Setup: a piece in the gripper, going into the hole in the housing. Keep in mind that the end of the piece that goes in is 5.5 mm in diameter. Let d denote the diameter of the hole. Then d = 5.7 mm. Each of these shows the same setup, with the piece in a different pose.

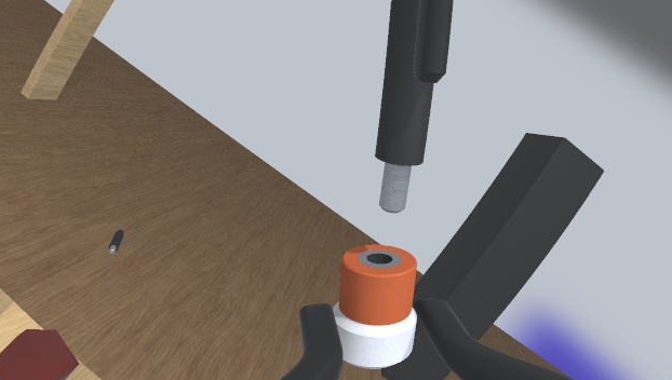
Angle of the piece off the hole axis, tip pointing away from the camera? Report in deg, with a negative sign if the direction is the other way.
3
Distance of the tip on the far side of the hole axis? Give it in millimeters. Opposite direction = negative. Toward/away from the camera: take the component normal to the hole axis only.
-1.6

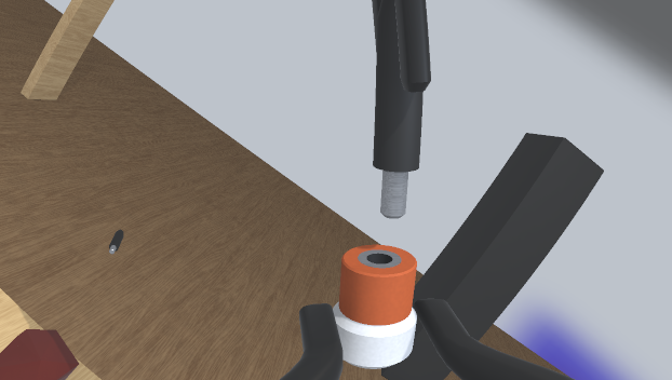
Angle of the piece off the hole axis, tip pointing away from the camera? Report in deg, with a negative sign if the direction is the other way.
0
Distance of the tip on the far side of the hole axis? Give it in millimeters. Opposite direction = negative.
2.5

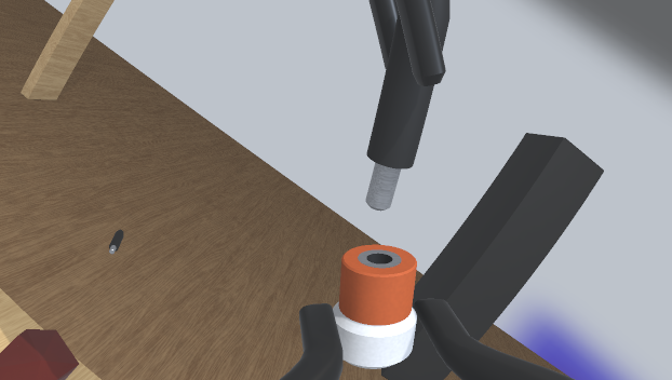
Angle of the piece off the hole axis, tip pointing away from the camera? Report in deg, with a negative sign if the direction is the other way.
8
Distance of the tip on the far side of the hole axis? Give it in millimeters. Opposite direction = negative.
0.5

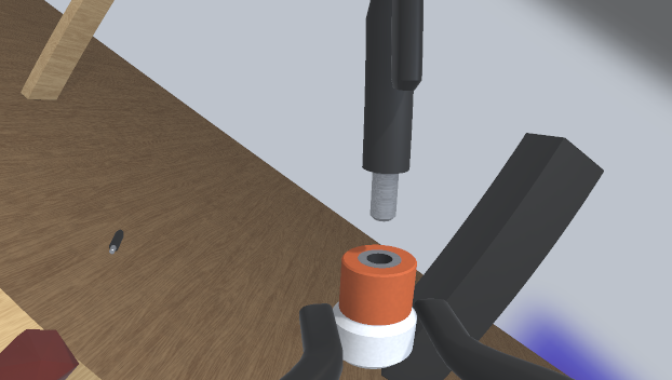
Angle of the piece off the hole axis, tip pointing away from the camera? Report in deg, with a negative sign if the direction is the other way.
0
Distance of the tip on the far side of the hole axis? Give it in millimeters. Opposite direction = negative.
0.0

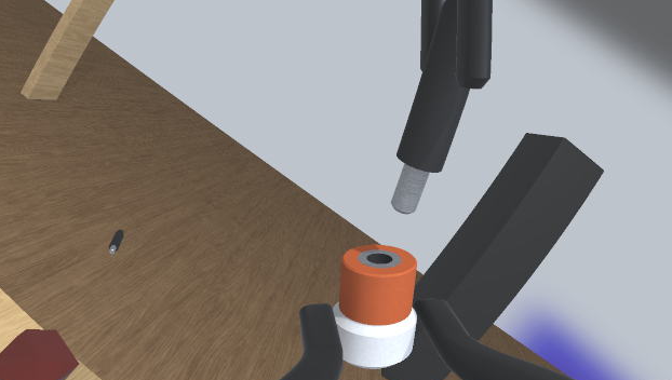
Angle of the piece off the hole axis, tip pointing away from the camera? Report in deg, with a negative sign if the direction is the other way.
6
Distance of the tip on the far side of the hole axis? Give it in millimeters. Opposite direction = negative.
-0.9
